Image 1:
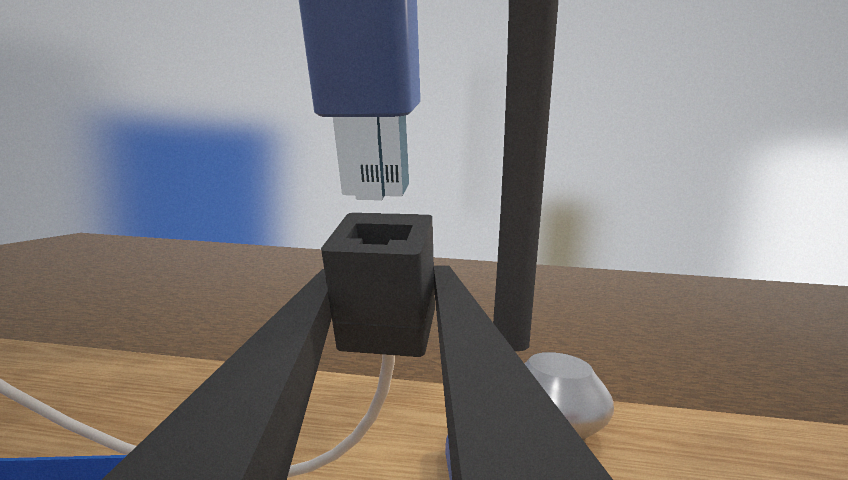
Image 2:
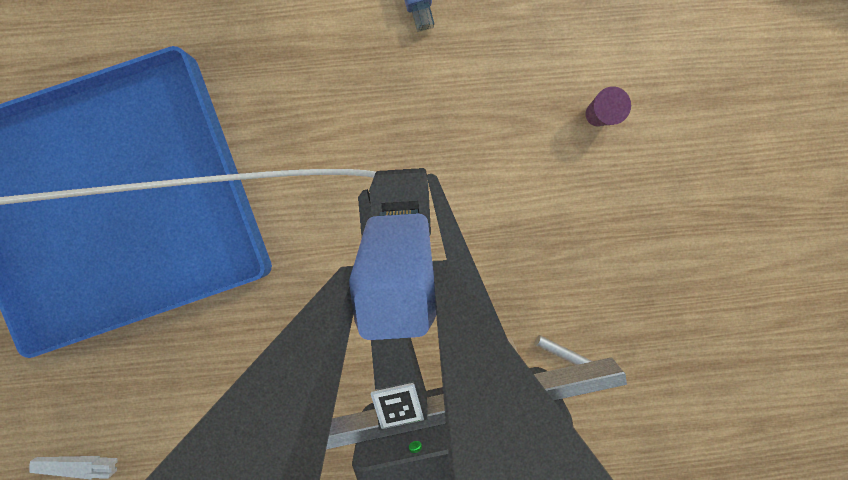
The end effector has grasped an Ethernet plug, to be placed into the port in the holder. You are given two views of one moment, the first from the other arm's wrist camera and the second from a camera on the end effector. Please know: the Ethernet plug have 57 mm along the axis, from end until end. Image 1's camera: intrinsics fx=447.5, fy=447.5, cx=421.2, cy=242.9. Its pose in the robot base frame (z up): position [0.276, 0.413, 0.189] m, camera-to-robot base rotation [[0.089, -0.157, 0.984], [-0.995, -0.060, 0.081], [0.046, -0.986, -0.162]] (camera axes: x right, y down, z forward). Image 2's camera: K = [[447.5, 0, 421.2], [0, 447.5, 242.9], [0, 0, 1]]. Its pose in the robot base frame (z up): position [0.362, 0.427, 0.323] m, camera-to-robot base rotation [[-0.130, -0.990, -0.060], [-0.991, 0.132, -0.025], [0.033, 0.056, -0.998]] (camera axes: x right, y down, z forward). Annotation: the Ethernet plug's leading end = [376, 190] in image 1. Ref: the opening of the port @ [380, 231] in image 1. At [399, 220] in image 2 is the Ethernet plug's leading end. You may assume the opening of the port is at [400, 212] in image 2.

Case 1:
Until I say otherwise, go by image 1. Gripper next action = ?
It's lined up and straight, so slide it straight in.
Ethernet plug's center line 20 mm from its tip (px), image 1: [367, 79]
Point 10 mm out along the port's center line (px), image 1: [376, 183]
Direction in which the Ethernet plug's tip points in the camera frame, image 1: [0.03, 0.89, 0.45]
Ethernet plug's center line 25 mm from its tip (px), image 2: [397, 251]
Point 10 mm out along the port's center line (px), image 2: [399, 222]
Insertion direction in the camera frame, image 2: [-0.02, -0.36, 0.93]
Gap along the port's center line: 0.0087 m
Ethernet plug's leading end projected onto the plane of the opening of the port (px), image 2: [400, 212]
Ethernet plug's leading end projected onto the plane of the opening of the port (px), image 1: [380, 231]
